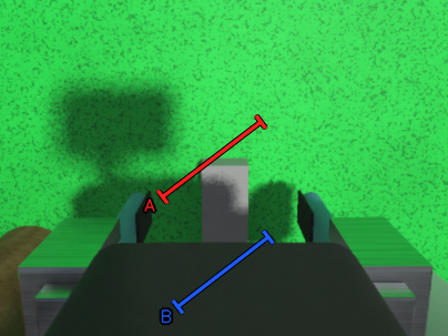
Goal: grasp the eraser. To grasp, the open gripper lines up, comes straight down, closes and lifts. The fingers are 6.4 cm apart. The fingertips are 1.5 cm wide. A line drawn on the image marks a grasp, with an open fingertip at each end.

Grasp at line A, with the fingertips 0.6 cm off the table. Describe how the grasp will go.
It slips out as the fingers close.
